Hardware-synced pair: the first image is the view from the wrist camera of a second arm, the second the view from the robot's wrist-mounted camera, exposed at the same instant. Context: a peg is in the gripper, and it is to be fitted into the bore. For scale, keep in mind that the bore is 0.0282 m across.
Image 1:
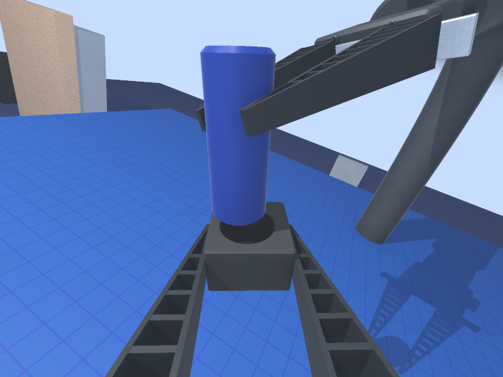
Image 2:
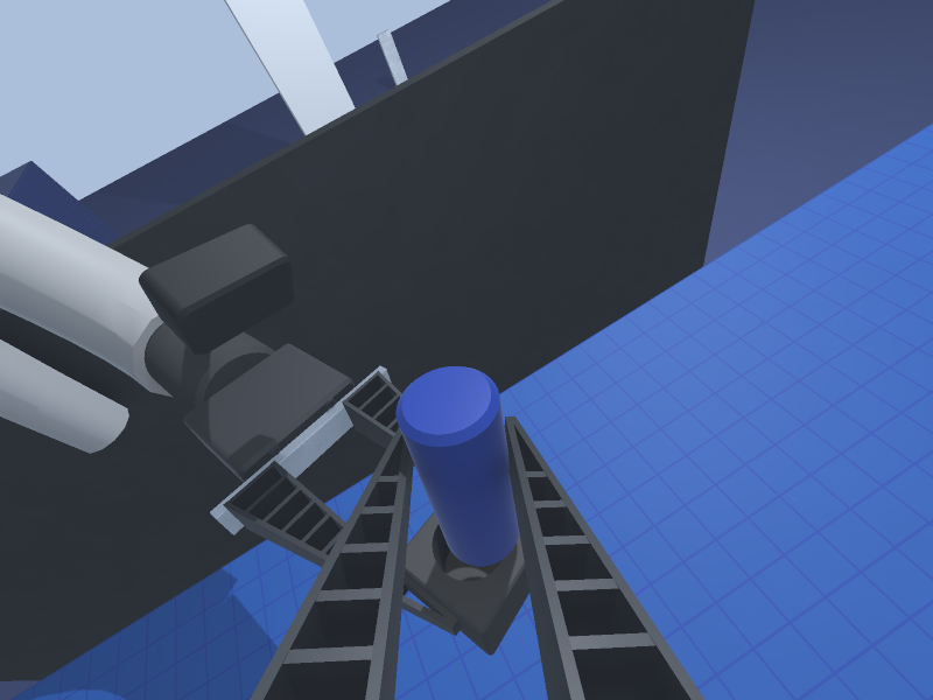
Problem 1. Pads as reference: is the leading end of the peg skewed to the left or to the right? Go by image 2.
right

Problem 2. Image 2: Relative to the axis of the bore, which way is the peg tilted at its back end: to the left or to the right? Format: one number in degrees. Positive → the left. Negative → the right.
0

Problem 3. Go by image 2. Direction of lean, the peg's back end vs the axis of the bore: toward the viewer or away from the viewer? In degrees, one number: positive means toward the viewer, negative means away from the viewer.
0
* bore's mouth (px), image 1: (247, 224)
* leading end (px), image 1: (239, 211)
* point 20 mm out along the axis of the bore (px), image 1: (247, 190)
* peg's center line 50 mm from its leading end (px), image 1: (238, 109)
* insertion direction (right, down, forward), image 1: [-0.02, 0.87, 0.50]
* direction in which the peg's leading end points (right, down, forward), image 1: [-0.02, 0.87, 0.50]
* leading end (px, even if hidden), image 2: (482, 529)
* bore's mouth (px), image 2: (469, 540)
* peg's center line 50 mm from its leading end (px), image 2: (459, 447)
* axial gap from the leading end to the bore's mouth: 5.3 mm
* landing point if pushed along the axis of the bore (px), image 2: (484, 536)
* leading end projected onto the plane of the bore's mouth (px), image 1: (239, 219)
